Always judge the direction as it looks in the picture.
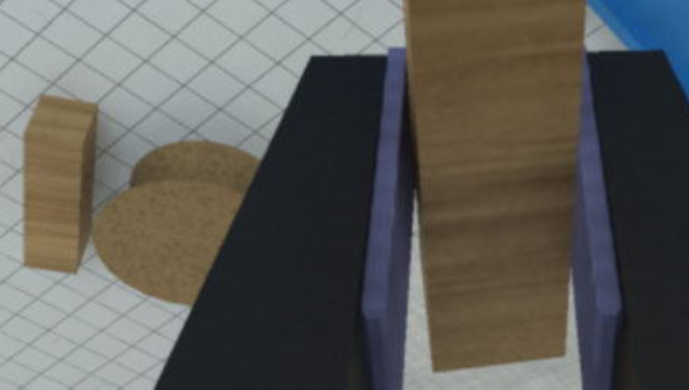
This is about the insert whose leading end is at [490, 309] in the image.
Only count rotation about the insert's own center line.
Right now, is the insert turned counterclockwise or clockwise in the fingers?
Counterclockwise
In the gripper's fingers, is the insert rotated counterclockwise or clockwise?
Counterclockwise
